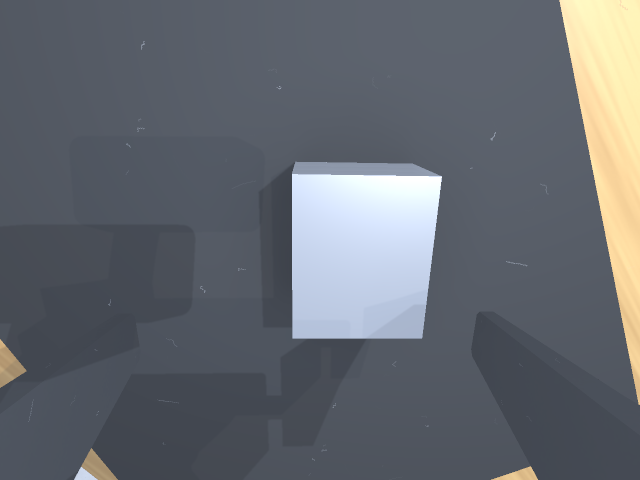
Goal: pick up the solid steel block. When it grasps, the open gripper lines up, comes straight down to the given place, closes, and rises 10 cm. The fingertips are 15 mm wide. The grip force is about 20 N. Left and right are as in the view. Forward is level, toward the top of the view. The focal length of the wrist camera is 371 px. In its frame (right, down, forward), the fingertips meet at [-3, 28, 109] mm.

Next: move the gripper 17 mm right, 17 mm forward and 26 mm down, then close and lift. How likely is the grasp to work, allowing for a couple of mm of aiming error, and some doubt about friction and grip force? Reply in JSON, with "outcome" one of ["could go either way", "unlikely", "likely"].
{"outcome": "could go either way"}
